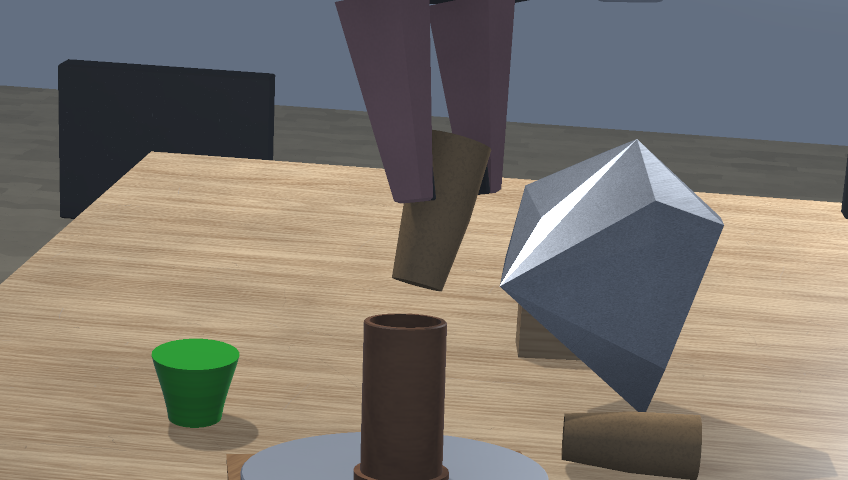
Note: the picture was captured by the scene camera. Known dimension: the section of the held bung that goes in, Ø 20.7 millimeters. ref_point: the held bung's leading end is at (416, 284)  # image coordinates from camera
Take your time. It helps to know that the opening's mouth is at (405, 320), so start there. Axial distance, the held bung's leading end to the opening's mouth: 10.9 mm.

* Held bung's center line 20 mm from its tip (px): (434, 220)
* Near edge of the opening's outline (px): (405, 327)
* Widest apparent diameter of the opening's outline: 72 px
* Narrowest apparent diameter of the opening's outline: 13 px
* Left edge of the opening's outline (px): (369, 319)
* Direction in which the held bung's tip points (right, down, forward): [-0.26, 0.96, -0.10]
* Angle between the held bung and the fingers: 23 degrees
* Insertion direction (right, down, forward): [-0.03, 0.99, 0.14]
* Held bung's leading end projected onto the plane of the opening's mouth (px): (415, 320)
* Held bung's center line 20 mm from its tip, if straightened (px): (418, 218)

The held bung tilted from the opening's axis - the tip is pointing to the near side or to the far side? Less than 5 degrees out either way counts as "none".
Near side

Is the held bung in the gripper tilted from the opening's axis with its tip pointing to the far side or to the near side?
Near side

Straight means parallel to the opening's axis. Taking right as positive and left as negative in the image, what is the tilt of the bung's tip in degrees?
-14°
